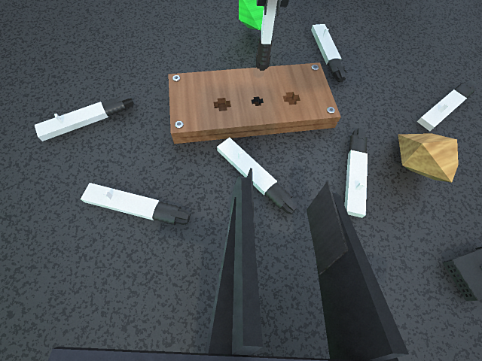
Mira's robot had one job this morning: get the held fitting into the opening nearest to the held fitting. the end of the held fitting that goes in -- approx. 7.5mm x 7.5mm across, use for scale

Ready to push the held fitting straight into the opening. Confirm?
Not yet. Roll the held fitting 10 degrees anticlockwise, as seen from its top. Then push it straight in.
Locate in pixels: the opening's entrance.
(257,101)
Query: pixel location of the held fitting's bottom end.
(261,67)
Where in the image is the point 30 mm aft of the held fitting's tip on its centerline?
(268,15)
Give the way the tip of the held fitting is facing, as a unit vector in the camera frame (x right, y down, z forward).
[-0.04, 0.44, 0.90]
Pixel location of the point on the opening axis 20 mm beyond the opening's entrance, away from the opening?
(260,77)
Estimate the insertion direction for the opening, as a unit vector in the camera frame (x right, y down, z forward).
[-0.04, 0.44, 0.90]
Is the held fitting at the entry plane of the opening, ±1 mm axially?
No
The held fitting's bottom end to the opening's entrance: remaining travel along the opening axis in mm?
27.5 mm
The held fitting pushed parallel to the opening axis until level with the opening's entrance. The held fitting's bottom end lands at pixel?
(257,101)
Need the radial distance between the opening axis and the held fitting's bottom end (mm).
0.2 mm
